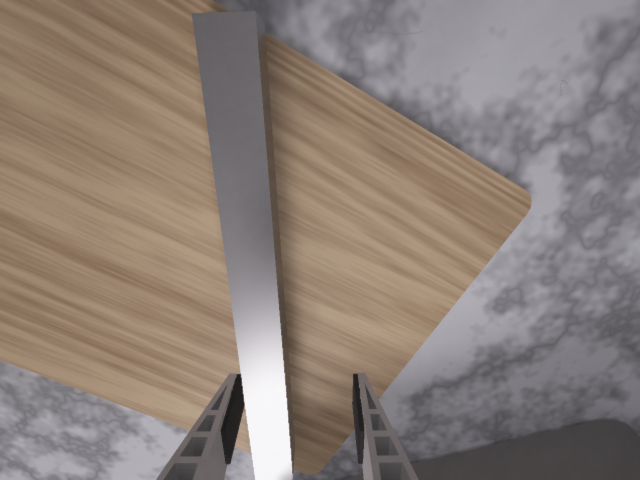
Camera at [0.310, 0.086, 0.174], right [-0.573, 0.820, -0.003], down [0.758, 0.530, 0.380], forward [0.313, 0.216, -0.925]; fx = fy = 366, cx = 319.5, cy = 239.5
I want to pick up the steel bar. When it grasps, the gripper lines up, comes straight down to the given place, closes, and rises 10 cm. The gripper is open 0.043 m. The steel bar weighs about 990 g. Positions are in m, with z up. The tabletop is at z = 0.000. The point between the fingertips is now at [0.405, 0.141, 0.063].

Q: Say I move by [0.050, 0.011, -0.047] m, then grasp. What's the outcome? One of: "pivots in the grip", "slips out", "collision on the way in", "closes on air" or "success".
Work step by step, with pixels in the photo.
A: Open fingertips: [231, 389] and [307, 389]
Their height above the table: 0.015 m
Way in: clear.
The fingers overlap it by 0.007 m from their tips.
Width at the pads: 0.023 m
Once gripped, the pads press on it head-on.
Weight: about 990 g
Center of mass: [259, 295], 0.058 m horizontally from the middle of where it's gripped
That's more twist than the pads can resist.
Answer: pivots in the grip
